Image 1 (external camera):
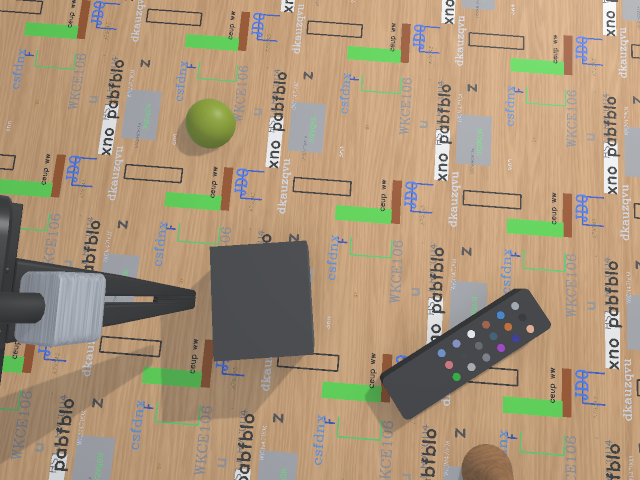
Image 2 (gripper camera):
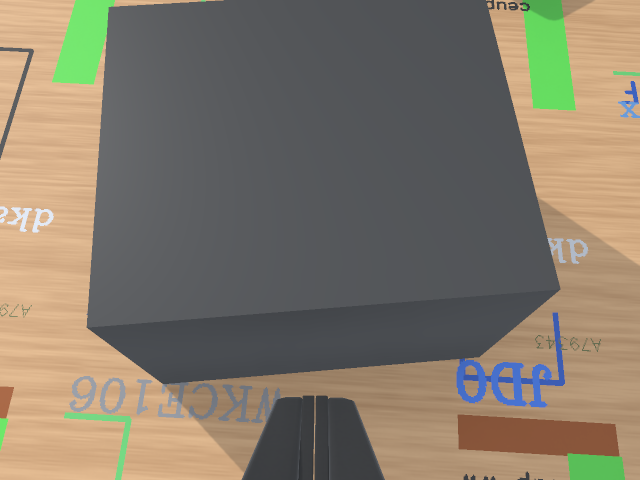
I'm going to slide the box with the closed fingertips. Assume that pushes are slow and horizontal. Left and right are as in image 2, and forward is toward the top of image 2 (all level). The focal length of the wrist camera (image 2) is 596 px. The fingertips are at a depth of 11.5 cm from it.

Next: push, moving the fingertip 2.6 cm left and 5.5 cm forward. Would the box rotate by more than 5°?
Yes

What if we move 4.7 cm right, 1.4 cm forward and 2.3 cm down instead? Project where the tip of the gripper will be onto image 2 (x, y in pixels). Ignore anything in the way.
(511, 361)

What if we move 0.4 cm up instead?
(315, 406)
